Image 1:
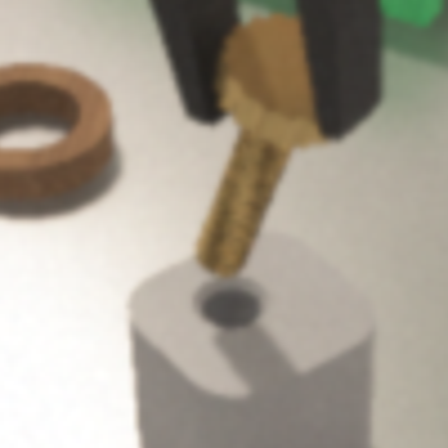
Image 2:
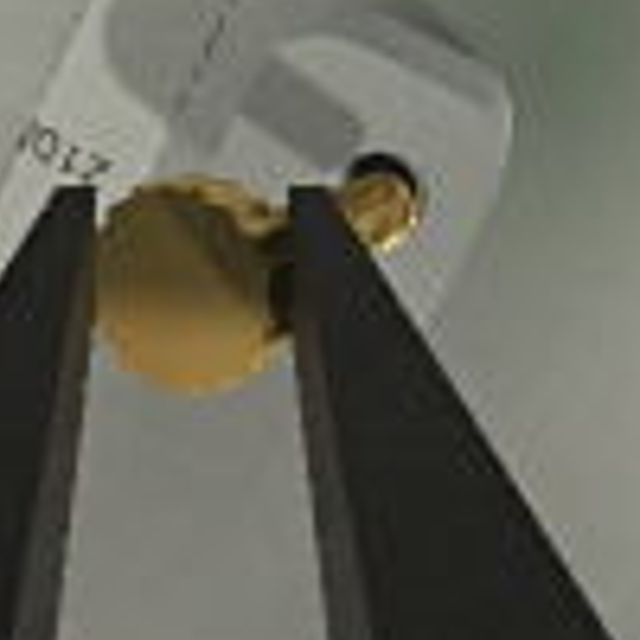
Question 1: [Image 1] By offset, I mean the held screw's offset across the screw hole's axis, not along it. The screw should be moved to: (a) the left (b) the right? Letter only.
b
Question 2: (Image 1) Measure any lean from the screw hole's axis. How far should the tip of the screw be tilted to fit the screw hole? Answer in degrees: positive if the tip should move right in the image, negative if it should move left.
+15°
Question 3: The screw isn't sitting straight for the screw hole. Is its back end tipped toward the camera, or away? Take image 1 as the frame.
Toward
